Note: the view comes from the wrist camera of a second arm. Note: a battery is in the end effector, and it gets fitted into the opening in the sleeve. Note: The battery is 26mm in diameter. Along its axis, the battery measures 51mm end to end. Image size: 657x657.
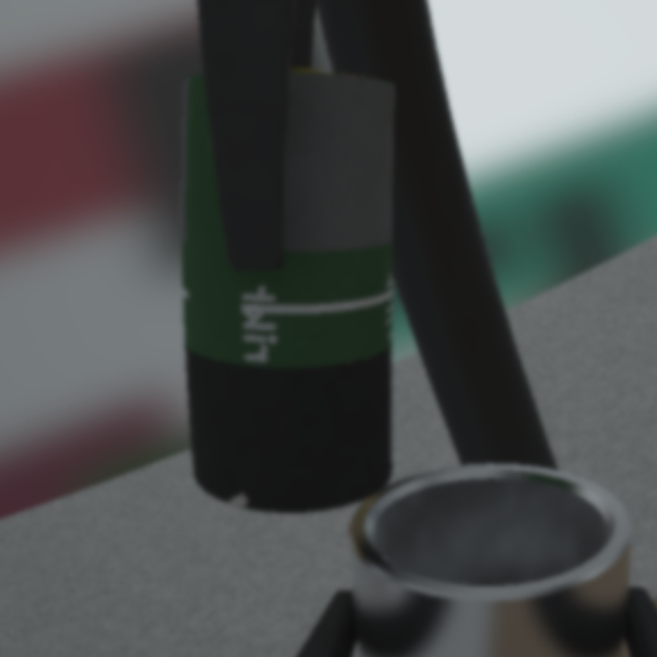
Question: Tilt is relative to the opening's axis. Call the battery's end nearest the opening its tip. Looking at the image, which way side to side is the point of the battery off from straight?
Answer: Left

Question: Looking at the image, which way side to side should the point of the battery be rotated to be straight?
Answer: Right

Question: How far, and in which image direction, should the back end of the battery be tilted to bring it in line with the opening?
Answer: 1.8° to the left

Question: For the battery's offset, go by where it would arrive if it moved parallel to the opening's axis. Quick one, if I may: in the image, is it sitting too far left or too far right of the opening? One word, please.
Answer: left

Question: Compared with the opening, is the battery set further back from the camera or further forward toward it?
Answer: Further back
